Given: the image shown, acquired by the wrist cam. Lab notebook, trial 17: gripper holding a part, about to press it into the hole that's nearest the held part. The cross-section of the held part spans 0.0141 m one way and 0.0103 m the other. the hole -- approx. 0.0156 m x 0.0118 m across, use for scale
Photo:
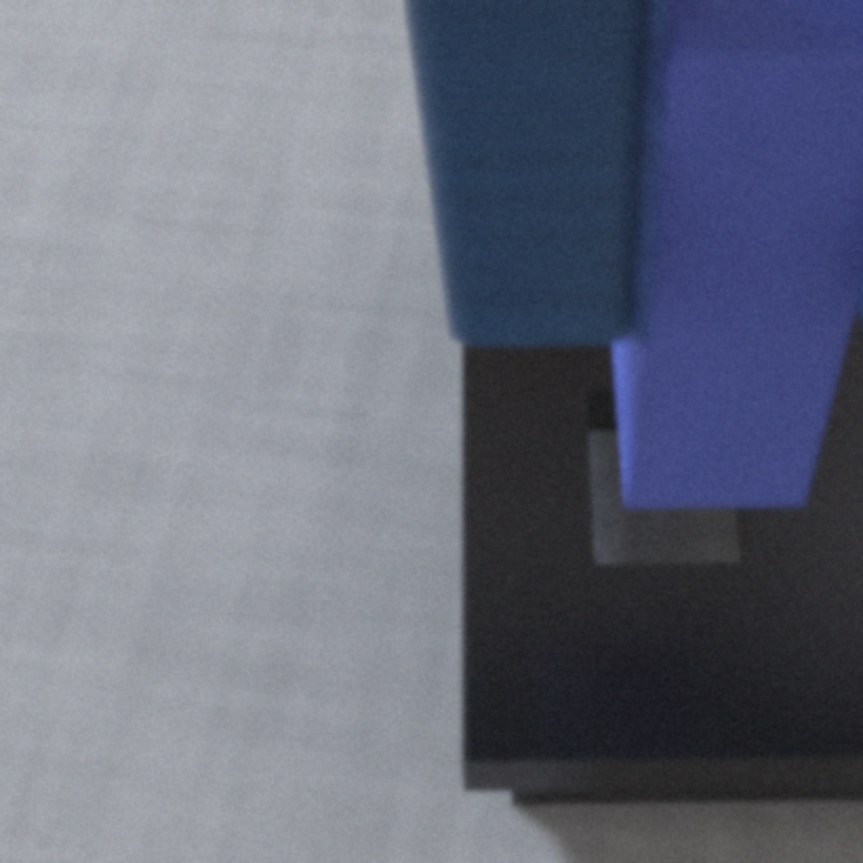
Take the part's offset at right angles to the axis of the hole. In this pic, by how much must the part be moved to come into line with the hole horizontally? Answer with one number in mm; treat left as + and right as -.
+2 mm
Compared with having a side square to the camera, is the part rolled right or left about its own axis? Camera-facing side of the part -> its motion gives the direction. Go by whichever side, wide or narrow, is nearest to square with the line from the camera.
Right
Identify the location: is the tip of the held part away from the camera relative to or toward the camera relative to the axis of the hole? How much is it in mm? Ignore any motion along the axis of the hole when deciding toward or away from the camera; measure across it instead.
Toward, 10 mm
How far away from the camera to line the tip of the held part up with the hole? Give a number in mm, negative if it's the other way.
10
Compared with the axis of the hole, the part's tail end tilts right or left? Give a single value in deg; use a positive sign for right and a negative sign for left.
-1
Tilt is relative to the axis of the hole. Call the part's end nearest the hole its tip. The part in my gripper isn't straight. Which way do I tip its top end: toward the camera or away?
Toward the camera.
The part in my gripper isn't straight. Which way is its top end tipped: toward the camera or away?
Away from the camera.
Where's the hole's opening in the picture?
(668, 473)
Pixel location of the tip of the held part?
(703, 417)
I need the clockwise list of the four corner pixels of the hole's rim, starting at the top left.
(586, 389), (737, 387), (754, 561), (594, 563)
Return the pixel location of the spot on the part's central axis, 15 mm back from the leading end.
(733, 224)
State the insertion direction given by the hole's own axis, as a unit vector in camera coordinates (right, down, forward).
[0.00, 0.45, 0.89]
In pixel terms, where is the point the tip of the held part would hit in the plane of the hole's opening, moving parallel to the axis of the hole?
(669, 586)
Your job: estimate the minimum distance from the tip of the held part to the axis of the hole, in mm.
10 mm
